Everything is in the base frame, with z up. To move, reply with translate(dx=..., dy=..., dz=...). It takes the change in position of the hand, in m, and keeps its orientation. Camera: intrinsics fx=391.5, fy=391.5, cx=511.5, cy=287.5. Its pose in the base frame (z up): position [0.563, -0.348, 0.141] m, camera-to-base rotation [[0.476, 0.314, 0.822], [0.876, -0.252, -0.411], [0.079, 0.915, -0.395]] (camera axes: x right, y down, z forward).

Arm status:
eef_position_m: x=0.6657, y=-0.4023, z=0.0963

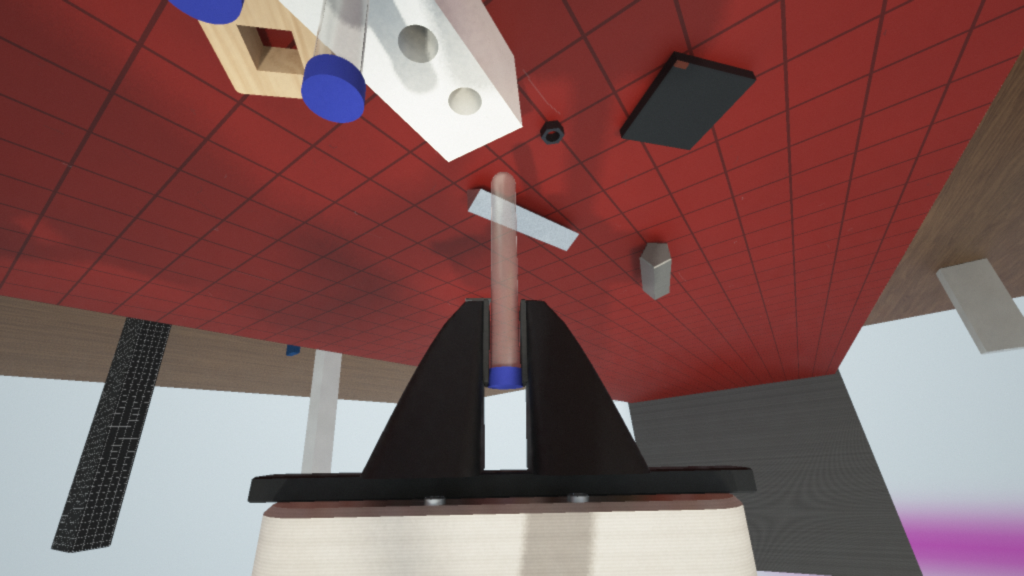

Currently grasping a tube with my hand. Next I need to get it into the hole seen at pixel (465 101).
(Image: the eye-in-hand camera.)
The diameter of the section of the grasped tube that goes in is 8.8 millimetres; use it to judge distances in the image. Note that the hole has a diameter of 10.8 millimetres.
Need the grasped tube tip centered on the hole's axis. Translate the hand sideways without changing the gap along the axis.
translate(dx=-0.0267, dy=0.0019, dz=0.0000)
